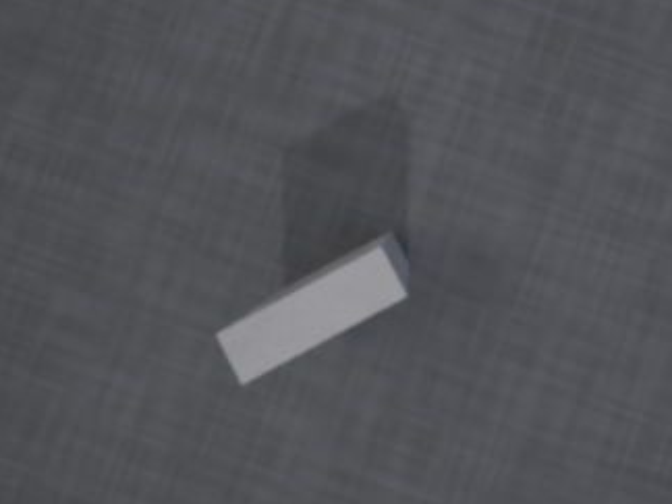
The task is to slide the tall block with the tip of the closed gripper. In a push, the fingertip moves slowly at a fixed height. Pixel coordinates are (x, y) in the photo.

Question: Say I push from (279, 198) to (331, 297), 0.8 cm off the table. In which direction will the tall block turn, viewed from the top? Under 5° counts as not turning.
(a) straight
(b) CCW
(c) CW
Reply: b
